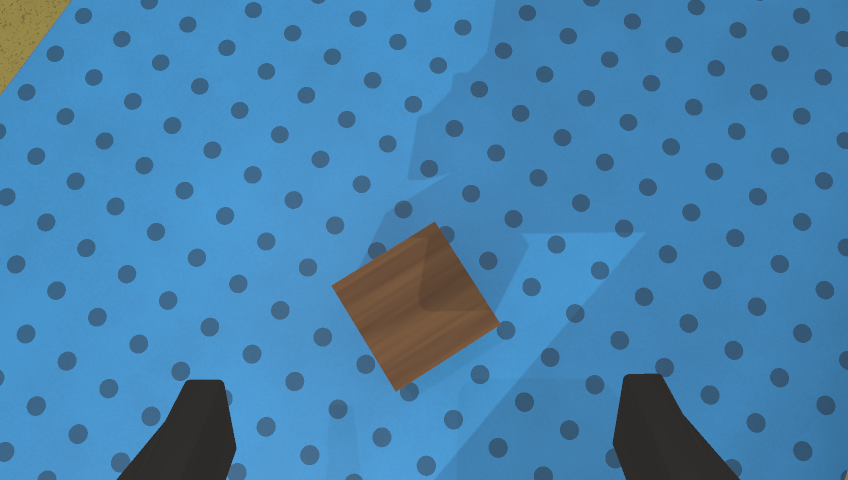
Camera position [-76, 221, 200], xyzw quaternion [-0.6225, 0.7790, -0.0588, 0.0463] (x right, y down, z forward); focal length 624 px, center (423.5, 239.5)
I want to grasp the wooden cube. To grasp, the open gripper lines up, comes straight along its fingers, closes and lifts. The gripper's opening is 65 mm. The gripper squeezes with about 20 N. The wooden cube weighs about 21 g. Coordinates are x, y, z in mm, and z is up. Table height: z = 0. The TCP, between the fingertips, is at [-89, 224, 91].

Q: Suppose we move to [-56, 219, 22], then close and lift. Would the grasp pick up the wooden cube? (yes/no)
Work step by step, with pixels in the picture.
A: Open fingertips: [301, 264] and [527, 261]
Their height above the table: 22 mm
Way in: clear.
The fingers overlap it by 18 mm from their tips.
Width at the pads: 43 mm
Once gripped, the pads press on it about 15° from head-on.
Weight: about 21 g
Center of mass: [416, 307]
The pads can hold that.
Answer: yes
